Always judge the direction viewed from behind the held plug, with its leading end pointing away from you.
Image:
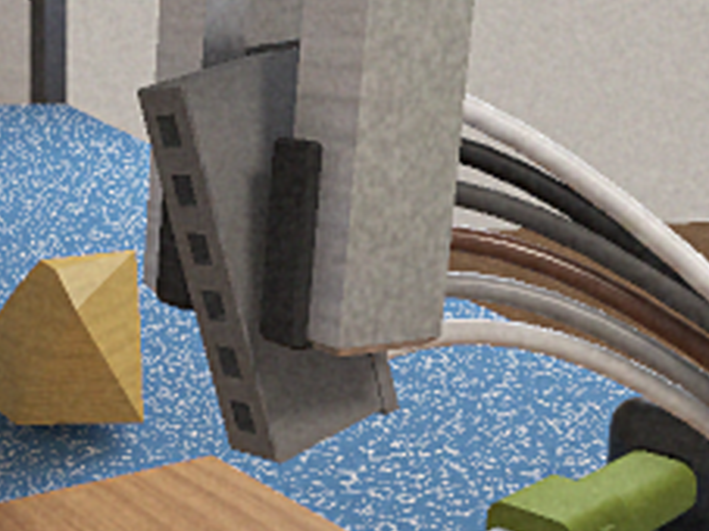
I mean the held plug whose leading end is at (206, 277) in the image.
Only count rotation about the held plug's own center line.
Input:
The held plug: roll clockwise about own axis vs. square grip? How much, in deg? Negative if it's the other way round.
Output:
8
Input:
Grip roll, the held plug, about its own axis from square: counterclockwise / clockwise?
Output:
Clockwise
